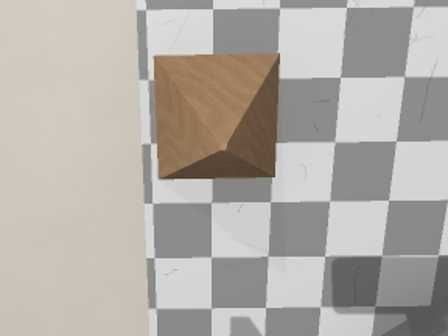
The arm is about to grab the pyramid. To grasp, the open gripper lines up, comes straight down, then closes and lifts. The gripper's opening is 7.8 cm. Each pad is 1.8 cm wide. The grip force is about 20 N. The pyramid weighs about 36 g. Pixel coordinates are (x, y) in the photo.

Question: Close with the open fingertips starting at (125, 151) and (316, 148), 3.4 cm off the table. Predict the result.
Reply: It's held firmly, and lifts cleanly.
